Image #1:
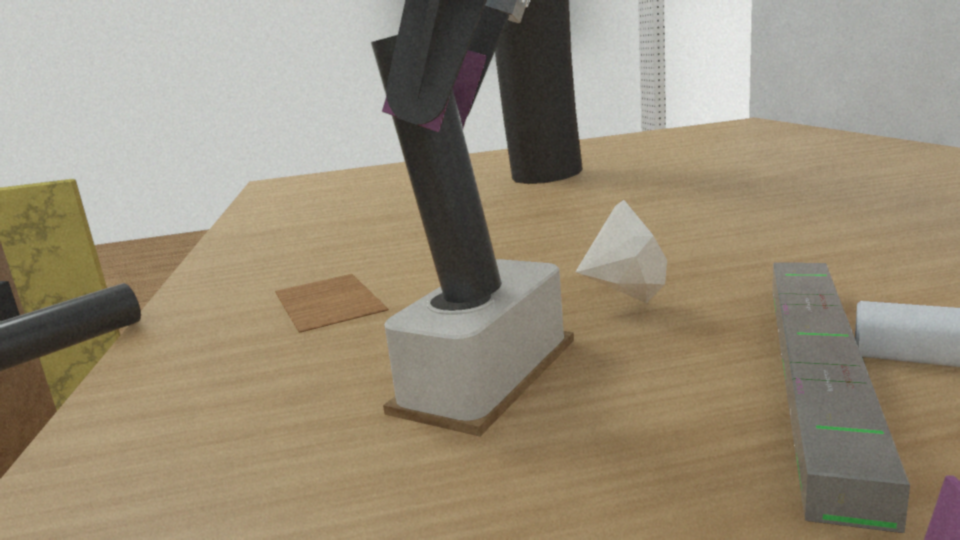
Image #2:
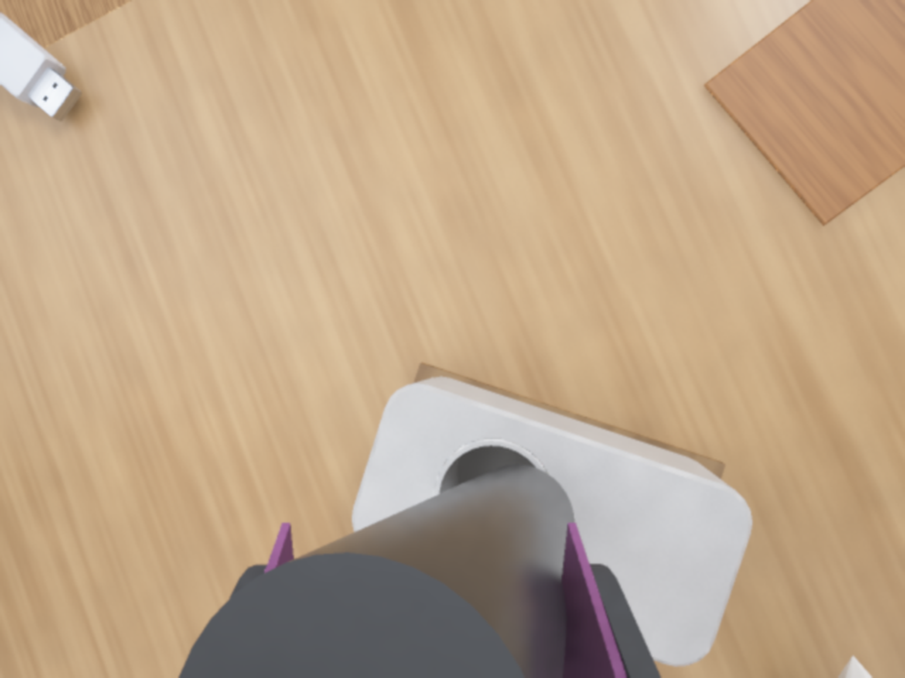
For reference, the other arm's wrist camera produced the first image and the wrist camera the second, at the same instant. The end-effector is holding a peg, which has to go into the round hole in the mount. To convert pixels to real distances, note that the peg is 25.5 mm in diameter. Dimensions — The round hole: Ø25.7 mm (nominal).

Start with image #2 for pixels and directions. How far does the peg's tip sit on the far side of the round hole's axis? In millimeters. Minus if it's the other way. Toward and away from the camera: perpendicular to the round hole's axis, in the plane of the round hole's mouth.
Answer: +2.6
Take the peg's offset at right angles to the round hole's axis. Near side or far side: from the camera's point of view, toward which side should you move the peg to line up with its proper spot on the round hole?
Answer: Near side
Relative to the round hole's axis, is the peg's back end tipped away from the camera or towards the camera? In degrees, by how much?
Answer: Towards, 7 degrees
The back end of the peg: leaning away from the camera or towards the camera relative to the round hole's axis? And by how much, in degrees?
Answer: Towards, 7 degrees
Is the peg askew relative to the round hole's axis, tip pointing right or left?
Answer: Right
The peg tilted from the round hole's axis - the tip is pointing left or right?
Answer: Right
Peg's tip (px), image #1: (472, 289)
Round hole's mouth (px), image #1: (460, 299)
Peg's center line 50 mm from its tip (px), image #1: (442, 176)
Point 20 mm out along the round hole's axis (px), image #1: (455, 253)
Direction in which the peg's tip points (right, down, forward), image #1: [0.24, 0.91, 0.33]
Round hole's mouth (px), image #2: (492, 500)
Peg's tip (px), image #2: (518, 520)
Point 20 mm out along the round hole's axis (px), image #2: (484, 524)
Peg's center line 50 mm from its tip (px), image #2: (484, 568)
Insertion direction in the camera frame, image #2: [0.15, 0.01, 0.99]
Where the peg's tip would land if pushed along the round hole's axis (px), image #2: (518, 518)
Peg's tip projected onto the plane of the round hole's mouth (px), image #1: (473, 293)
